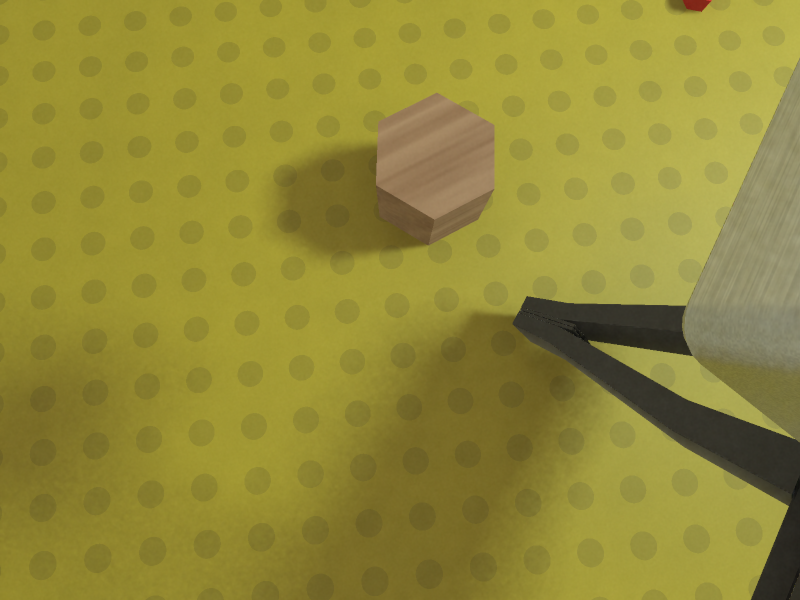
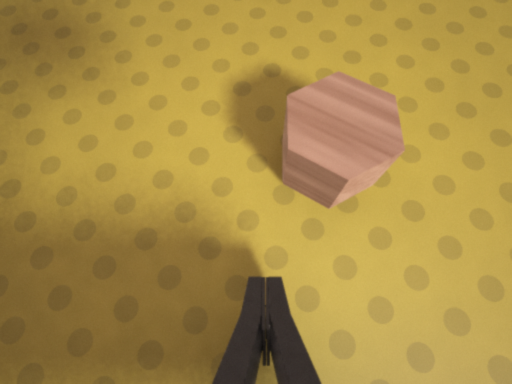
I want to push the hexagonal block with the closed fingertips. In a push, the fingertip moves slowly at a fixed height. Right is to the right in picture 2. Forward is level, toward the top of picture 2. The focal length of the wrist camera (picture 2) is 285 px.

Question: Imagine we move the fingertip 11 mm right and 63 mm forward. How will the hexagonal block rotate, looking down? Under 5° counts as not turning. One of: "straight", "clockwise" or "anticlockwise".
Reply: clockwise
